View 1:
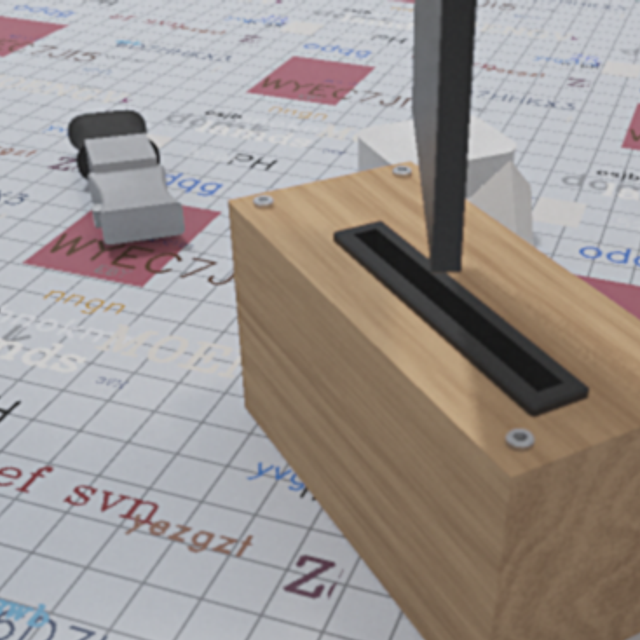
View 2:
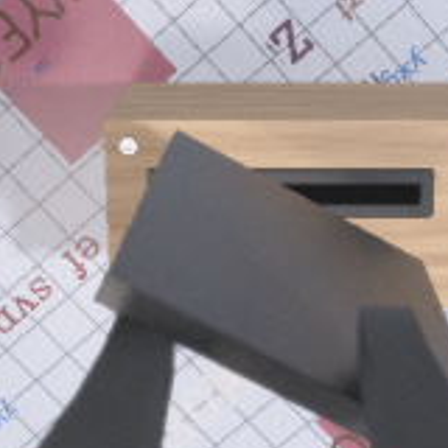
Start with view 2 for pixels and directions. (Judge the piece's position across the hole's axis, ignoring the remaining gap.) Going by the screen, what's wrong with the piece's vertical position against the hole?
It's high
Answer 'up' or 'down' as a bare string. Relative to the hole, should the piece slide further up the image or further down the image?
down
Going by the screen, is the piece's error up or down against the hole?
The error is up on the screen.
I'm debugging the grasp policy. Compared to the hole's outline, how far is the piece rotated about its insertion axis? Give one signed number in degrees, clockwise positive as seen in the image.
29°
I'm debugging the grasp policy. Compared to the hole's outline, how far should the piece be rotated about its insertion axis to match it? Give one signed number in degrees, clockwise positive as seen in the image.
-29°
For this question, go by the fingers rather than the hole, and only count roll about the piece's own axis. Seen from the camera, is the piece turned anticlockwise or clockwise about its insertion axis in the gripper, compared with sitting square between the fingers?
Clockwise
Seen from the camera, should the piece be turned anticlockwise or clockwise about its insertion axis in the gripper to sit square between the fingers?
Anticlockwise
